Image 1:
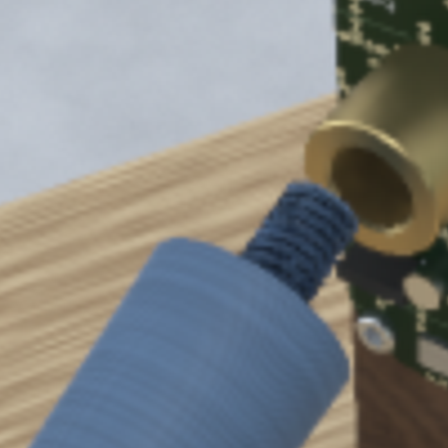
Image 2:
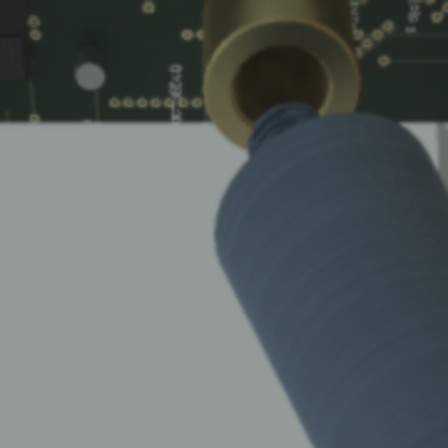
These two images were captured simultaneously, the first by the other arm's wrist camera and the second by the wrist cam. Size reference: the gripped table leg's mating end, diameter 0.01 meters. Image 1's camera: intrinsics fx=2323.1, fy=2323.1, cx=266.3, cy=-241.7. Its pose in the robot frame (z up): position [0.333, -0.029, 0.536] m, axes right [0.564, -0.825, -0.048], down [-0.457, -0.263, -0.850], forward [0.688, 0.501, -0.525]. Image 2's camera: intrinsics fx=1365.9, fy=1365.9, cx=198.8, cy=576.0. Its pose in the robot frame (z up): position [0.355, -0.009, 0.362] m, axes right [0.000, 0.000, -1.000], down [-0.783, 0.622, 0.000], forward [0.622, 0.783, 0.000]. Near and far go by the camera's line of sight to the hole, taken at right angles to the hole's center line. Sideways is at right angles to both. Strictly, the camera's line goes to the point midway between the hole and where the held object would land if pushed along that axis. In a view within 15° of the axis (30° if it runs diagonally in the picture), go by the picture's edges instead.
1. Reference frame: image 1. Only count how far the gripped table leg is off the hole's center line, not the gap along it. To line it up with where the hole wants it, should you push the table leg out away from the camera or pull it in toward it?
Pull in

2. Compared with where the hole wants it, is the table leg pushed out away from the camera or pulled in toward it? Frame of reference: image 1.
Pushed out

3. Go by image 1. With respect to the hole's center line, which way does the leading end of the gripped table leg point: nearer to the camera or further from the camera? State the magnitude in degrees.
12° nearer

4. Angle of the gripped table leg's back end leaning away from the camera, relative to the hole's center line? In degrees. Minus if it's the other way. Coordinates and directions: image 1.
+12

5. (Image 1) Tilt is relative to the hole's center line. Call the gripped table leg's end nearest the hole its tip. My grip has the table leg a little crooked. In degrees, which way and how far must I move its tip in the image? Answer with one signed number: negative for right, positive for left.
-8°
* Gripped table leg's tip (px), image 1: [323, 207]
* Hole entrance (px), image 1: [368, 190]
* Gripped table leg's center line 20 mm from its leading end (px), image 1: [230, 344]
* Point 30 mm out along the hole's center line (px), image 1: [219, 354]
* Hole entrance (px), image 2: [281, 91]
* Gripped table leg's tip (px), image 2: [285, 137]
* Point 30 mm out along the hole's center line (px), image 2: [292, 250]
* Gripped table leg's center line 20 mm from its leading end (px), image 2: [336, 238]
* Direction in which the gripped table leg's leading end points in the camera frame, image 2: [-0.24, -0.75, 0.61]
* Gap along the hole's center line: 4.7 mm
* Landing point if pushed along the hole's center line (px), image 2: [284, 115]
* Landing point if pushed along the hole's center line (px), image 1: [345, 183]
